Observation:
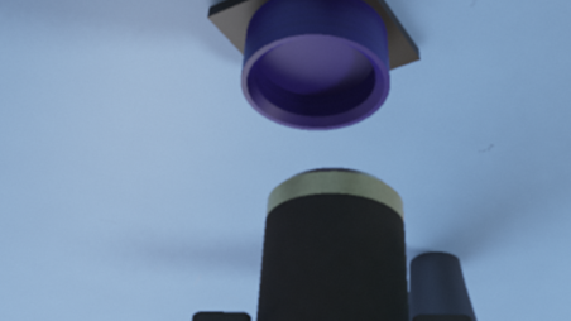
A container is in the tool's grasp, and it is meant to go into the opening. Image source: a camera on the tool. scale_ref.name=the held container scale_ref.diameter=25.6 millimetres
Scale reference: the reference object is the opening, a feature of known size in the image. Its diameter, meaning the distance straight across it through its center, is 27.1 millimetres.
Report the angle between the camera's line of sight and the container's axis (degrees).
62
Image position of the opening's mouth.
(315, 86)
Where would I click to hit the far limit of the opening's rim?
(315, 123)
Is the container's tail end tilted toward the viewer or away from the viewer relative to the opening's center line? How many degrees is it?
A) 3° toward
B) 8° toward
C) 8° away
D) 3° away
D
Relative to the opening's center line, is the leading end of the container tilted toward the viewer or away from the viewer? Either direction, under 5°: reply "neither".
neither
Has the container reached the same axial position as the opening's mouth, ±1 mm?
No
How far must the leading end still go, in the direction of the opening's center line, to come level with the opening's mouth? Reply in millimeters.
29.1 mm
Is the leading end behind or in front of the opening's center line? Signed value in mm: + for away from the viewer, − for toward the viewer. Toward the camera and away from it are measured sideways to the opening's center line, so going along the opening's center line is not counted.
-3.0
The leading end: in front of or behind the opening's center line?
In front
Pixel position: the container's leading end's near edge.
(336, 167)
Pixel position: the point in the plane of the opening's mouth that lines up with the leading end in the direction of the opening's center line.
(335, 77)
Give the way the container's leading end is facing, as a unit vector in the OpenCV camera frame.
[0.04, -0.71, 0.70]
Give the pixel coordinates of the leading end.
(335, 196)
